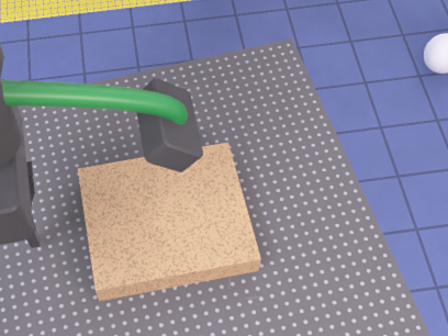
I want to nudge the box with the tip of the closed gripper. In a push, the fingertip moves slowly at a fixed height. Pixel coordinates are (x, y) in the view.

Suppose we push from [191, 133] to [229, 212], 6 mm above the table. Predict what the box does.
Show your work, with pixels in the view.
In the view, it goes mostly down.
The center of mass is at [166, 218].
The push's line passes right of the center of mass.
Pushing down, right of the center of mass, turns it clockwise.
Answer: It slides, and turns clockwise by about 30° (seen from above).
